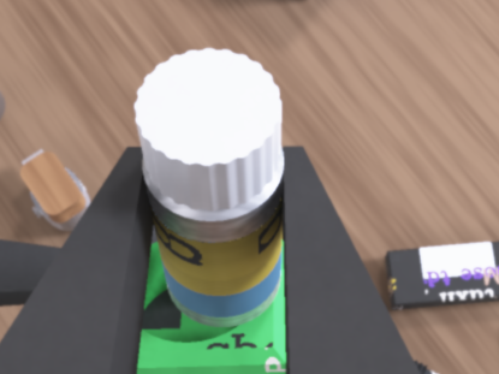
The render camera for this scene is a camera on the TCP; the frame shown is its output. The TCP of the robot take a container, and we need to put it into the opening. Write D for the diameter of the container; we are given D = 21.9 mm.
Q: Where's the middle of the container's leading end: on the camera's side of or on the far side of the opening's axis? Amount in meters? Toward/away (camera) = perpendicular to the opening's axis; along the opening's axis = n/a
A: 0.0019 m to the camera's side
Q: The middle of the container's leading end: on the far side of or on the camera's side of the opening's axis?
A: camera's side
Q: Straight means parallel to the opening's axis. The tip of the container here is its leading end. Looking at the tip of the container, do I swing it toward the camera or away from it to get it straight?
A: Toward
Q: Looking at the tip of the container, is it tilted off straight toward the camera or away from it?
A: Away
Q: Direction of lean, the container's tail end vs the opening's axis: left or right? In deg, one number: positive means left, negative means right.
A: -1
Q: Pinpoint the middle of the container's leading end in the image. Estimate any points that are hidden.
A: (224, 279)
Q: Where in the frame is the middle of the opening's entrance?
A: (192, 283)
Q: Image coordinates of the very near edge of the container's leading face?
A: (231, 321)
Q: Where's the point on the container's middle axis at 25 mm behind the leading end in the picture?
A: (217, 212)
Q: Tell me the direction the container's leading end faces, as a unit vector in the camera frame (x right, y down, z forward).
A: [0.00, 0.50, 0.86]
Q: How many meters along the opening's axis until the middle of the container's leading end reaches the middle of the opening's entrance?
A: 0.0020 m
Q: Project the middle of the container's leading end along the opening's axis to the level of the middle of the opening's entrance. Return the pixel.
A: (225, 285)
